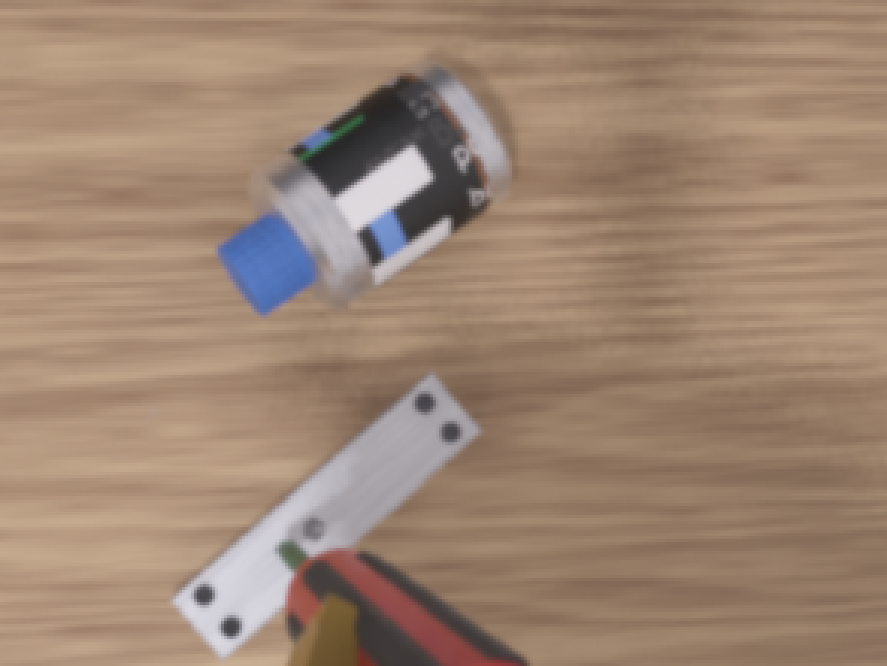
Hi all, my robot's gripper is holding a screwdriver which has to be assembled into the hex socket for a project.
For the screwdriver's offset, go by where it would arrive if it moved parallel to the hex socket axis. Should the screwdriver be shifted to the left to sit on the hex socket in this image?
No
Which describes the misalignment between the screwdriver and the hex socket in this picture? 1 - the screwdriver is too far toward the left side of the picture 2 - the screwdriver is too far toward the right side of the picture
1
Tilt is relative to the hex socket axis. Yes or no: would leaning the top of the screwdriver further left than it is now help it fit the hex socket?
yes
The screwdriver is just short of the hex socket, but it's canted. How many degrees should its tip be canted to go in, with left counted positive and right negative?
-7°
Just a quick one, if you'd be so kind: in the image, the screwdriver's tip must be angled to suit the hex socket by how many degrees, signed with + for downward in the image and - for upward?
+11°
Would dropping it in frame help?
No
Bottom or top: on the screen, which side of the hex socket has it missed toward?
bottom
